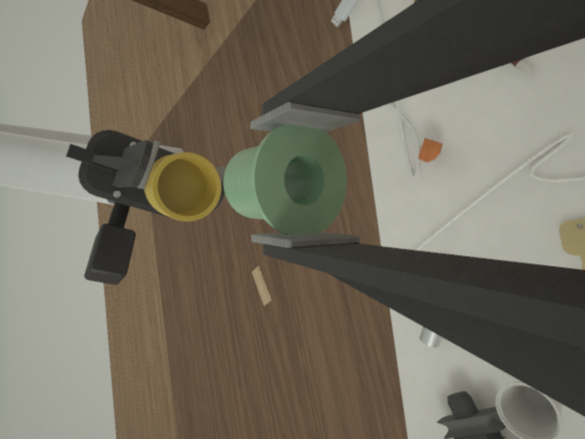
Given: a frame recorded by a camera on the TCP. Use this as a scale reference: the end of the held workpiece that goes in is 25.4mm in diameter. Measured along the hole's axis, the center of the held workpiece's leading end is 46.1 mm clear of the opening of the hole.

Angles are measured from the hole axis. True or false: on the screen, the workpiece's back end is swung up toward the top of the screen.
True
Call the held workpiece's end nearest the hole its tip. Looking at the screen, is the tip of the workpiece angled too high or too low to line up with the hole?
Too low
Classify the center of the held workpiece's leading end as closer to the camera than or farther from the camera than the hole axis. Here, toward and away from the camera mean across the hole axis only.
farther
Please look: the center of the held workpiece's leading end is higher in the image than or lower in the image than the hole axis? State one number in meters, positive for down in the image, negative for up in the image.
-0.003
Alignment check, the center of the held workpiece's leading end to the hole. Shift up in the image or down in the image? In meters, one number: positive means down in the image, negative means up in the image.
0.003
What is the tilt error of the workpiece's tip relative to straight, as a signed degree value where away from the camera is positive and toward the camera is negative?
-5°
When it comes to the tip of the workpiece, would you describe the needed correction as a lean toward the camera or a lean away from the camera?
Away
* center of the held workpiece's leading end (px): (255, 183)
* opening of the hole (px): (188, 187)
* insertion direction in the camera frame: [-0.50, -0.10, 0.86]
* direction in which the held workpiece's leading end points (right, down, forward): [-0.58, -0.05, 0.81]
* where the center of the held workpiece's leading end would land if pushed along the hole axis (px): (215, 182)
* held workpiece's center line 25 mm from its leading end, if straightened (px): (289, 184)
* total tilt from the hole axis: 6°
